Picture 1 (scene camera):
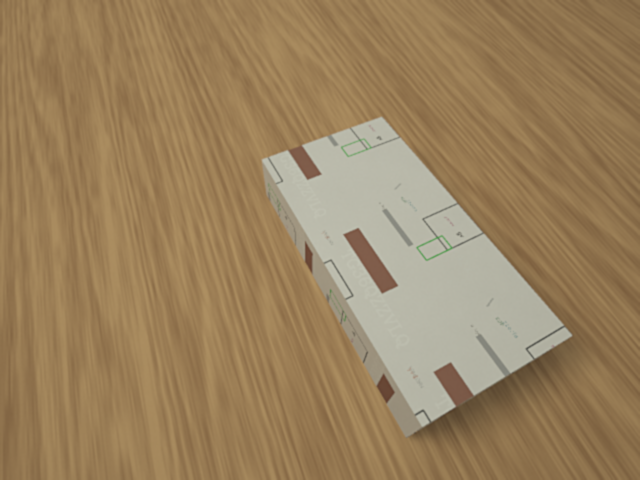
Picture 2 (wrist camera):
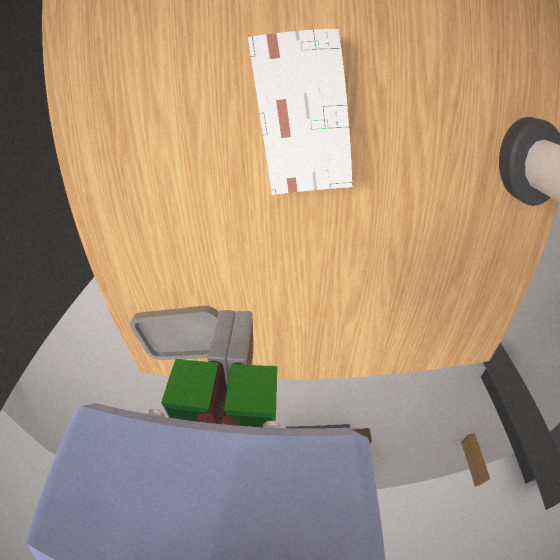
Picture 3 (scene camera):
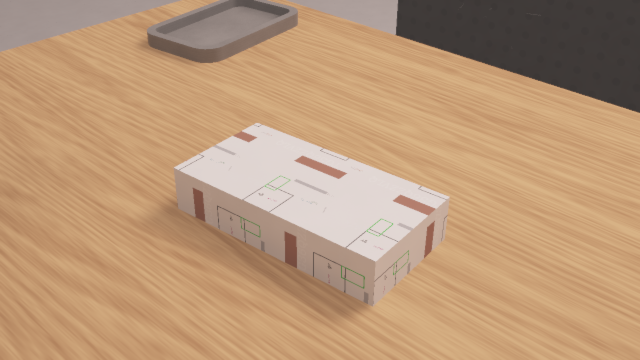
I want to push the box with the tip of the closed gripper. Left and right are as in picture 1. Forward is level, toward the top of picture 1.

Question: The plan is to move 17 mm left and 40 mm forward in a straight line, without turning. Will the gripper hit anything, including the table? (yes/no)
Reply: no
